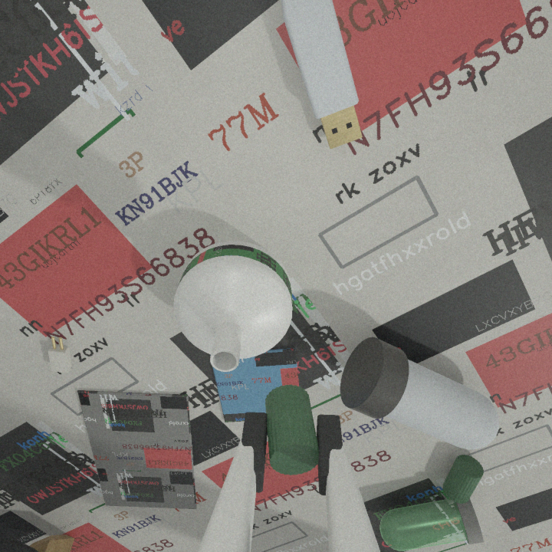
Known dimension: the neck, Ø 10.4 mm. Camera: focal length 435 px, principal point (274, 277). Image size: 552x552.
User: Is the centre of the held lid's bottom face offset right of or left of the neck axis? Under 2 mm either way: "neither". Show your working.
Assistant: Leading end at (287, 400), neck at (224, 361)
Gap along the axis ≈ 11.0 mm
Pushed straight on, it lands at (286, 377)
Its miss has a component of 63.4 px right
Scale that way ≈ 2.79 px/mm
Offset = 63.4 / 2.79 = 22.7 mm
Final answer: right
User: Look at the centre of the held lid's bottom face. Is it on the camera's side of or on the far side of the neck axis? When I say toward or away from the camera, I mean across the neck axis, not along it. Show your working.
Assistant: Leading end at (287, 400), neck at (224, 361)
Gap along the axis ≈ 11.0 mm
Pushed straight on, it lands at (286, 377)
Its miss has a component of 12.1 px away from the camera
Scale that way ≈ 2.13 px/mm
Offset = 12.1 / 2.13 = 5.7 mm
Final answer: far side
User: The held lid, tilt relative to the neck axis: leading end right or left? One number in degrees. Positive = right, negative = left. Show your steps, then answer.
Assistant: Leading end at (287, 400)
20 mm back along its center line: (293, 451)
If it were straight, that would be at (287, 449)
The difference has a component of 6.4 px right
At about 3.31 px/mm, that's 6.4 / 3.31 = 1.9 mm
Its tail end leans asin(1.9 / 20) = 5° that way, so its leading end points left
Final answer: -5
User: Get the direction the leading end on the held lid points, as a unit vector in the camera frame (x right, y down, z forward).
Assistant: [-0.08, -0.55, 0.83]
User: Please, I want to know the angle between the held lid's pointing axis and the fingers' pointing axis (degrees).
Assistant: 9 degrees
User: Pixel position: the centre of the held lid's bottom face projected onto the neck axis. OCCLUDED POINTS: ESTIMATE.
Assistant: (220, 383)
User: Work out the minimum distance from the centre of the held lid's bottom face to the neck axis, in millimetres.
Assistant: 23.4 mm
